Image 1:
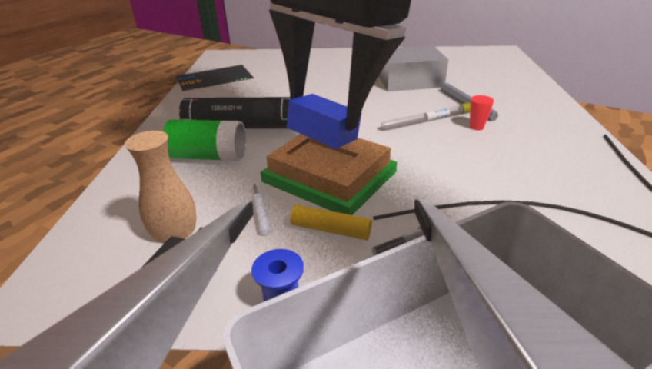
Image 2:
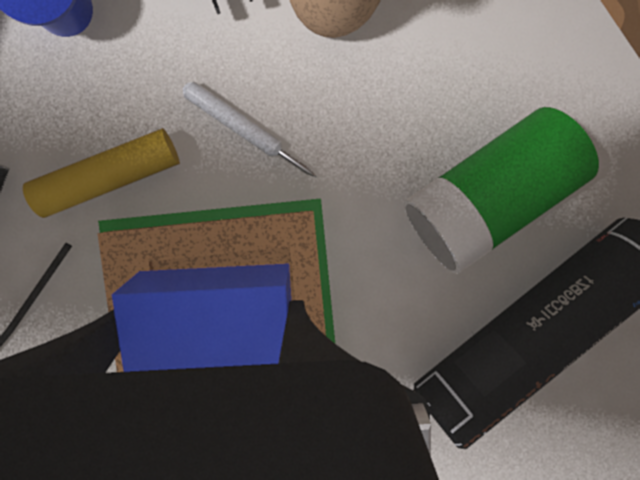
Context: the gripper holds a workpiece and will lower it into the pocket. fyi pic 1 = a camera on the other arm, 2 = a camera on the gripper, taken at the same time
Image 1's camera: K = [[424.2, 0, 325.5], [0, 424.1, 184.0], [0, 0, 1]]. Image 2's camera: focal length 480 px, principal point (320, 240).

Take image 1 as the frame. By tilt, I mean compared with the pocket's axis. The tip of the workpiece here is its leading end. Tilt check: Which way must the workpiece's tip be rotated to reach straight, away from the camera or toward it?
The tip must be rotated 4.3° away from the camera.
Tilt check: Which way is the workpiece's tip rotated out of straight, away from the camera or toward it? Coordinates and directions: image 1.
The tip is rotated 4.3° toward the camera.
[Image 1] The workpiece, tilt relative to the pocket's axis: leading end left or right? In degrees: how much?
Left, 8.3°
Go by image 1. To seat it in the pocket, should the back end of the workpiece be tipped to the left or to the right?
left
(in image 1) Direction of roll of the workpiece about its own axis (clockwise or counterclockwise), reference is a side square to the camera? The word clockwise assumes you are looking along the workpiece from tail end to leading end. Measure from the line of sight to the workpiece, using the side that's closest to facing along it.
Clockwise
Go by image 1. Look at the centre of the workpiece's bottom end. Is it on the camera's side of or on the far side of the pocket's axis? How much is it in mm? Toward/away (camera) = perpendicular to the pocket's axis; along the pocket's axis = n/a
Far side, 0.5 mm
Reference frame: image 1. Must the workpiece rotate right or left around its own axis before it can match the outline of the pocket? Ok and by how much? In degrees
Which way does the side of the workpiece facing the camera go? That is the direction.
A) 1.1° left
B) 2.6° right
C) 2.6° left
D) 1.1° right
B
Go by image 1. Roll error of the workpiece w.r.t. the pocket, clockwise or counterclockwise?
Clockwise
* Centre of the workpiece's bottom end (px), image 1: (321, 133)
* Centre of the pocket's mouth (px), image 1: (322, 153)
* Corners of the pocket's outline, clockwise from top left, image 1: (285, 153), (308, 137), (359, 154), (337, 171)
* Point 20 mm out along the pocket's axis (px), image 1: (321, 130)
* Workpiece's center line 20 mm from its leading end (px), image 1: (324, 108)
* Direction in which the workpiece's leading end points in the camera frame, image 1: [-0.12, 0.86, 0.50]
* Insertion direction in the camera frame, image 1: [0.03, 0.82, 0.57]
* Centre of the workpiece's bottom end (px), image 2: (218, 308)
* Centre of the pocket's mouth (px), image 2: (224, 295)
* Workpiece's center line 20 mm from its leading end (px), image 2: (205, 334)
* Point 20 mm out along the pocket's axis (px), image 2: (217, 308)
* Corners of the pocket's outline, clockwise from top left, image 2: (148, 261), (289, 246), (298, 328), (159, 344)
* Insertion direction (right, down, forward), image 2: [-0.08, -0.08, 0.99]
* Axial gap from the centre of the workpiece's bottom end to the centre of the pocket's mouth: 16.7 mm
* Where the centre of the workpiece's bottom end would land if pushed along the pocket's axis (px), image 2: (224, 297)
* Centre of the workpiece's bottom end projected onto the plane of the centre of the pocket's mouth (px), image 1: (322, 153)
